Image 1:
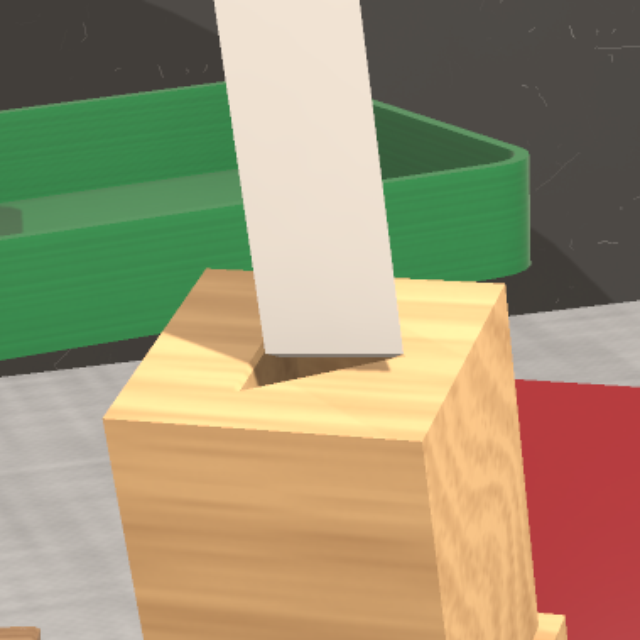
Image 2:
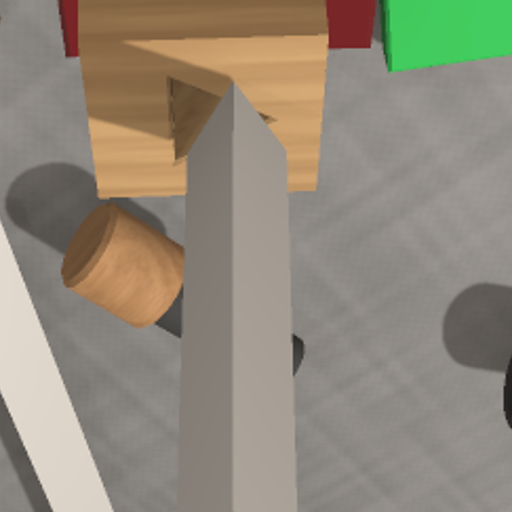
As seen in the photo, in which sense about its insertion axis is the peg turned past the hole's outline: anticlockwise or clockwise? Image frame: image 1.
clockwise
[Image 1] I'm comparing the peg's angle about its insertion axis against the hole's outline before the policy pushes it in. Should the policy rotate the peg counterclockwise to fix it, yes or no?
Yes.
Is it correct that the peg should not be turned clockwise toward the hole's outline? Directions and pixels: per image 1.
Yes
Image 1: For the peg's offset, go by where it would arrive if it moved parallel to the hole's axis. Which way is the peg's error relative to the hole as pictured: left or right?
Right
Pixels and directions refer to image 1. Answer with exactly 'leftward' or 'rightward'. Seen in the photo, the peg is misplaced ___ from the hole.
rightward
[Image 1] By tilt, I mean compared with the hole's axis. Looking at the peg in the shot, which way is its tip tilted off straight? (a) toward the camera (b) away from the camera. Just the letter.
a
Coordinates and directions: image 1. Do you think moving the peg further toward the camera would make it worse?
Yes
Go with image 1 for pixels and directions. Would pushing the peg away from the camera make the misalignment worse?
No
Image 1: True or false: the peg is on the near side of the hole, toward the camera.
True
